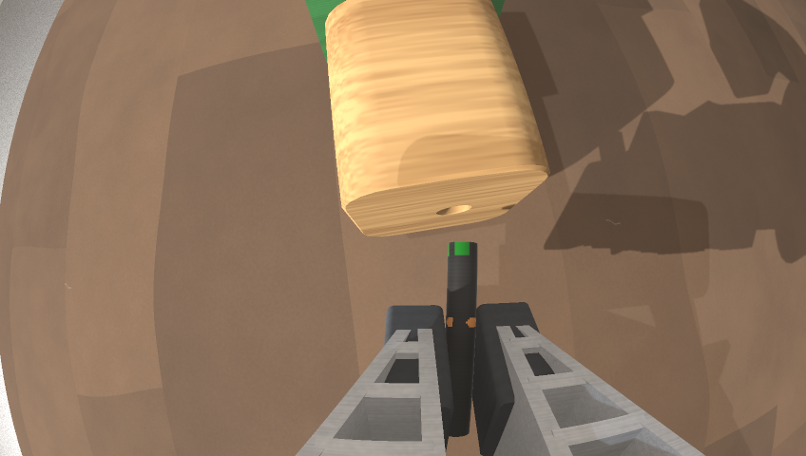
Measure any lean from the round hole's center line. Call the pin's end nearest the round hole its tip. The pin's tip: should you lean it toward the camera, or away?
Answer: toward
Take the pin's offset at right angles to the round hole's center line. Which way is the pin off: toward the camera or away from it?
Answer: Toward the camera, 1.8 mm.
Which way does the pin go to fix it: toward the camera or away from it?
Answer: Away from the camera, 1.8 mm.
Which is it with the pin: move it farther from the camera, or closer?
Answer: Move it farther from the camera, 1.8 mm.
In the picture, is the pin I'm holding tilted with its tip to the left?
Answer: No
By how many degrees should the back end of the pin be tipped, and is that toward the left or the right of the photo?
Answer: 11°, toward the right.
